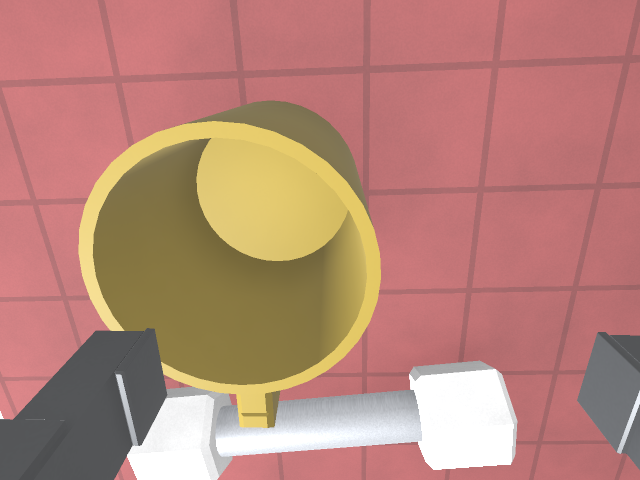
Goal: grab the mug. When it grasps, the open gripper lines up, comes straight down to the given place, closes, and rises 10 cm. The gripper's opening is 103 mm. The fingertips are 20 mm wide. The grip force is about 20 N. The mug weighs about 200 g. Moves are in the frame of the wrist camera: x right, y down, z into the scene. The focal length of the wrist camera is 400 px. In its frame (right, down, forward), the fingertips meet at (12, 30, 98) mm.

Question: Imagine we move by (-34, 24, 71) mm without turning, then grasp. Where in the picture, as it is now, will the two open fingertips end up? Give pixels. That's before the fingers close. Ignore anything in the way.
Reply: (148, 367) and (391, 370)

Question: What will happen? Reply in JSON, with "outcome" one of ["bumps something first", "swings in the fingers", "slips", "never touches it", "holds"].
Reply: {"outcome": "holds"}

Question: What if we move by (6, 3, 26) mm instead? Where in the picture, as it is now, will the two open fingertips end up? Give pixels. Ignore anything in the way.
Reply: (214, 347) and (549, 351)

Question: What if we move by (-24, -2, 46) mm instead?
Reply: (145, 318) and (430, 321)

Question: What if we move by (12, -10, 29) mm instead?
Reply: (235, 303) and (562, 305)
